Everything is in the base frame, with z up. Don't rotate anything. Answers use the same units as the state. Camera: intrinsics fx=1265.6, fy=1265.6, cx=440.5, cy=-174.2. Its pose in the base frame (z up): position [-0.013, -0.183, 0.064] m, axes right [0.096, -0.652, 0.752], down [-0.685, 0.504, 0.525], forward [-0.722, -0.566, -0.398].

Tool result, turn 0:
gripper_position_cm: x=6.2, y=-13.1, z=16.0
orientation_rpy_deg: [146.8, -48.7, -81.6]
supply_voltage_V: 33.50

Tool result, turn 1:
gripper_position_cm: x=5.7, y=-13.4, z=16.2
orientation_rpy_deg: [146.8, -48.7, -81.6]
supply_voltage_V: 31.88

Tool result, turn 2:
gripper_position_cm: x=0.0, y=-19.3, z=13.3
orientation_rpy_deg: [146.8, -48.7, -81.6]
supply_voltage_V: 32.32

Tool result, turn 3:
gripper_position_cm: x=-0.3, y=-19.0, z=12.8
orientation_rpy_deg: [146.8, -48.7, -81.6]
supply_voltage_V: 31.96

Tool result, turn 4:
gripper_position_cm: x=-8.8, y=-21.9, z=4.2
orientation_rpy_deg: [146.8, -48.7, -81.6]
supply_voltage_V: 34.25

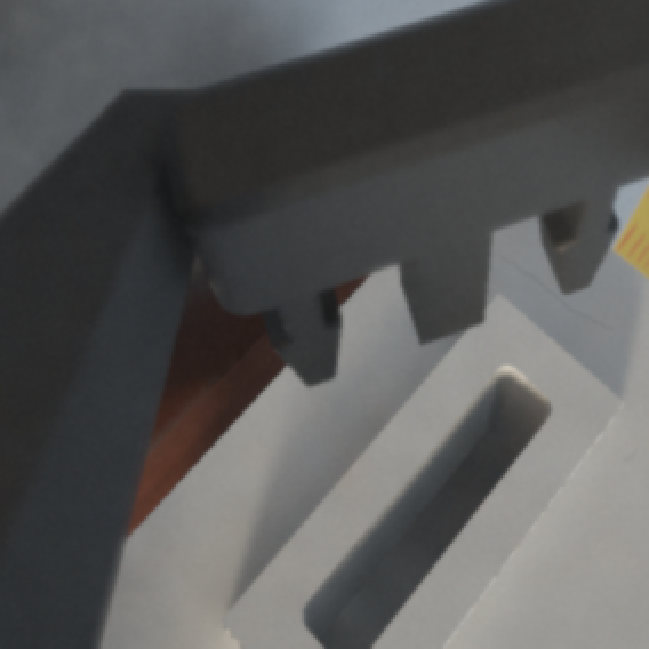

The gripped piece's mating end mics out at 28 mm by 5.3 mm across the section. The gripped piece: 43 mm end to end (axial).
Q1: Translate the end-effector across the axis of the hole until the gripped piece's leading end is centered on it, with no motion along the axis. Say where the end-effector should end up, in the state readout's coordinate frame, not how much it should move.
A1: x=-8.9, y=-21.1, z=4.9
